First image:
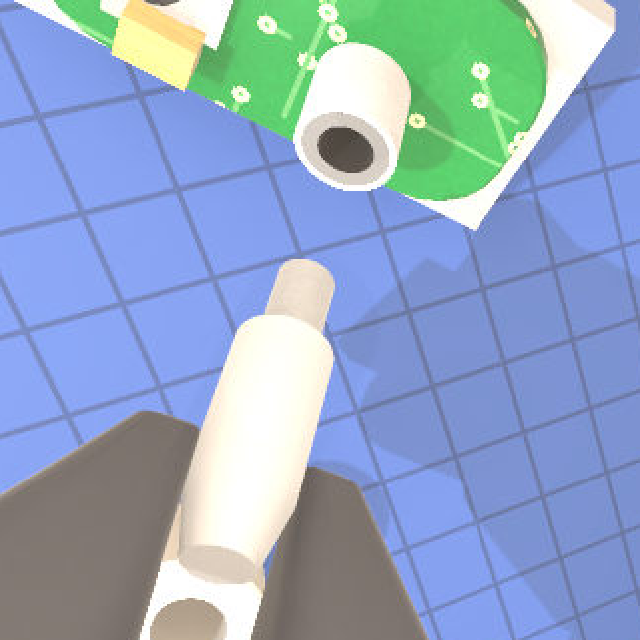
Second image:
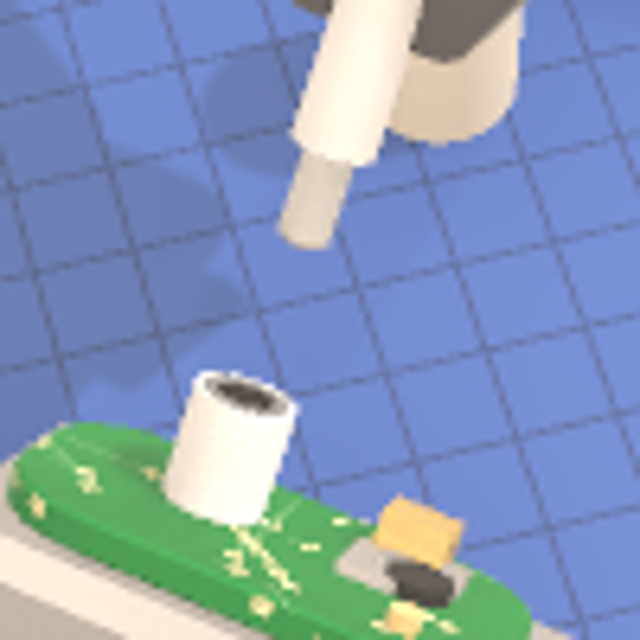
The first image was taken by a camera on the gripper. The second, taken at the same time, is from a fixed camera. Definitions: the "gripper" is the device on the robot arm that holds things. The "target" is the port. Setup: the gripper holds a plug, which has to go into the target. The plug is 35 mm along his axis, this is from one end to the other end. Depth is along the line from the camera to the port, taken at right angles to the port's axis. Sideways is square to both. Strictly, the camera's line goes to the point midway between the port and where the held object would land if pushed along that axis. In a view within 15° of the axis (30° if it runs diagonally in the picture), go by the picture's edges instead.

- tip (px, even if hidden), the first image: (308, 275)
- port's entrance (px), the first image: (345, 150)
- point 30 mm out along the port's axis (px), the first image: (289, 352)
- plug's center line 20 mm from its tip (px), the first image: (263, 421)
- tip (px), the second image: (301, 242)
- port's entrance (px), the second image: (246, 395)
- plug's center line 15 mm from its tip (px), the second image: (345, 110)
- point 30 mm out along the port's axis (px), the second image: (332, 126)
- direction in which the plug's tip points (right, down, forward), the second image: [-0.29, 0.91, 0.30]
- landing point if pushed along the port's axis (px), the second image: (255, 386)
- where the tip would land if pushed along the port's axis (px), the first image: (336, 175)
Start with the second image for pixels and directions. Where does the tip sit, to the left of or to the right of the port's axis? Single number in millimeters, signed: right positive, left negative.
1
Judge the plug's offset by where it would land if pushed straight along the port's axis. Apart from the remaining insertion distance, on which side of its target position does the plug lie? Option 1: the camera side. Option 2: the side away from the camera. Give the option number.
2
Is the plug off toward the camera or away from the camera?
away from the camera
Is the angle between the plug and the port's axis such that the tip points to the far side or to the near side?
far side
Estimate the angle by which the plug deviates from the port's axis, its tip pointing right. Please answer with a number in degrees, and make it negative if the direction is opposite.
-1
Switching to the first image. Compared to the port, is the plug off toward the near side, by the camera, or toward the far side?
Toward the far side, 4 mm.
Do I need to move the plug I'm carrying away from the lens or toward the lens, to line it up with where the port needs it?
I need to move it toward the lens.
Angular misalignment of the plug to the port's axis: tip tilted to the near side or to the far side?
far side
